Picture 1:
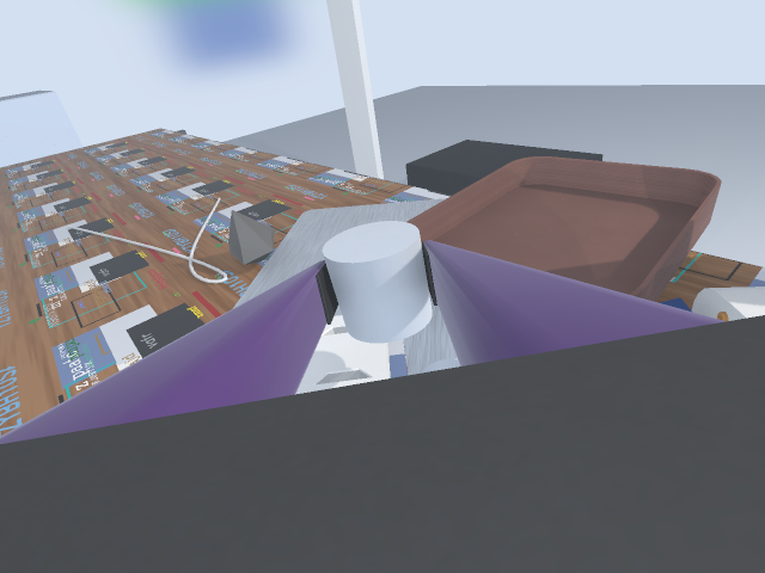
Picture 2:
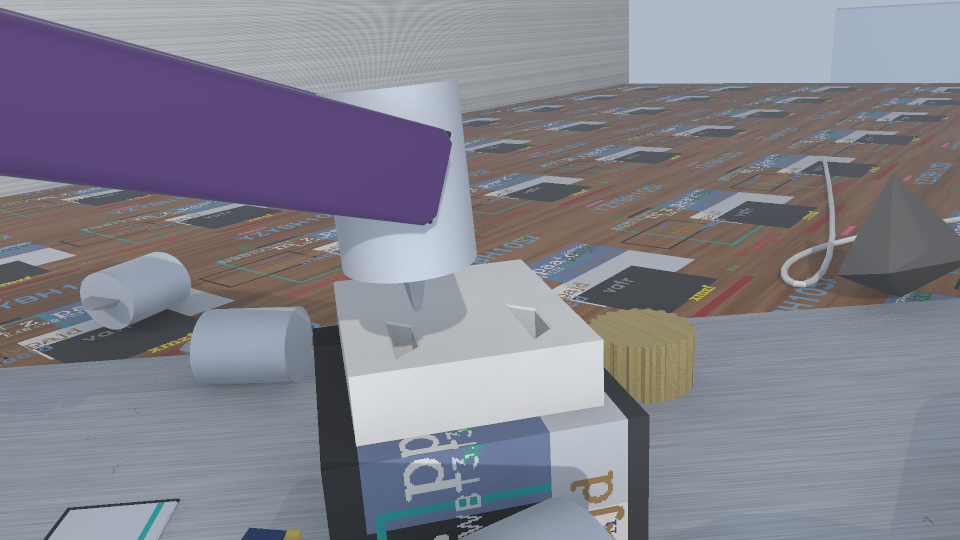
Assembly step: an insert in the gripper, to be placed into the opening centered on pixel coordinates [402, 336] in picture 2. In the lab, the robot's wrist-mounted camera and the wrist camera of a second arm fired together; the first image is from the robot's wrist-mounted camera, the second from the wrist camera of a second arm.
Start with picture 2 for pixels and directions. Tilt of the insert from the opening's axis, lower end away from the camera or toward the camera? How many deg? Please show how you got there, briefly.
If it were straight, the insert would be seen about 70° from end-on
It's seen about 73° from end-on
Its top leans 73 - 70 = 3° away from the camera, so its lower end points toward the camera
Final answer: toward, 3°

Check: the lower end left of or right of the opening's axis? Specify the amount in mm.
right, 3.3 mm

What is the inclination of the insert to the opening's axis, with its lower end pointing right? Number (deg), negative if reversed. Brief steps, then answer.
Lower end at (416, 307)
30 mm back along its center line: (395, 150)
If it were straight, that would be at (402, 151)
The difference has a component of 7.8 px left
At about 5.55 px/mm, that's 7.8 / 5.55 = 1.4 mm
Its top leans asin(1.4 / 30) = 3° that way, so its lower end points right
Final answer: 3

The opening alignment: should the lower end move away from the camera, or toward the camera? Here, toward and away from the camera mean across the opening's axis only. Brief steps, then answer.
Picture 2: lower end at (416, 307), opening at (402, 336)
Picture 1: lower end at (393, 337), opening at (342, 375)
Let g be the gap along the axis, d the offset away from picture 2's camera, and s the offset to the right in picture 2
s ≈ 3.3 mm
In picture 2 it looks 5.4 mm out along the axis: 0.93 g + 0.37 d = 5.4
In picture 1 it looks 21.3 mm across the axis (right is positive): -0.95 d + 0.32 s = 21.3
Solving: g = 14.3 mm, d = -21.3 mm
Final answer: away
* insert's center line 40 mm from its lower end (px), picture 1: (371, 244)
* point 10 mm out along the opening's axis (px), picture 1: (337, 356)
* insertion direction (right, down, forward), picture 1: [0.14, 0.84, 0.52]
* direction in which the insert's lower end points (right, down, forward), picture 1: [0.19, 0.81, 0.56]
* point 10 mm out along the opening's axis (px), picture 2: (399, 294)
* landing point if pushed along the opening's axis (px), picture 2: (422, 375)
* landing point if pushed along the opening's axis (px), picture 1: (398, 366)
